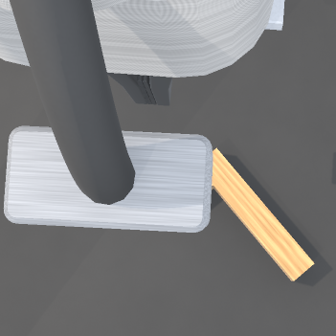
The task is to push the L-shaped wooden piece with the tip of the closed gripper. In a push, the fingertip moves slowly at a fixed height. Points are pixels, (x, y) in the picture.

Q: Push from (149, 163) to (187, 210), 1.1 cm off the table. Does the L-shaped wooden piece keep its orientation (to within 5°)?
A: No.
